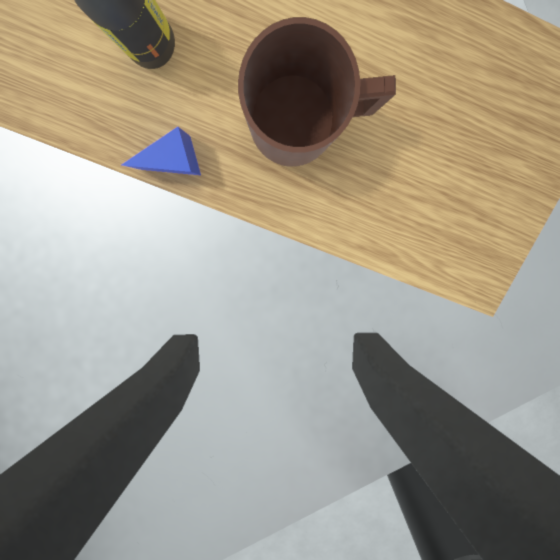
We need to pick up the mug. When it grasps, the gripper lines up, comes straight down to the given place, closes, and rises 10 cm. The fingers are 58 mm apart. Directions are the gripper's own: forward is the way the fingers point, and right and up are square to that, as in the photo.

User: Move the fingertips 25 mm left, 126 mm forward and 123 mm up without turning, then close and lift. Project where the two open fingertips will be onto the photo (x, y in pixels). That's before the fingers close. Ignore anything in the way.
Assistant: [193, 97] and [280, 97]

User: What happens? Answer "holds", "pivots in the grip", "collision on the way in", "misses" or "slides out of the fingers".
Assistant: holds
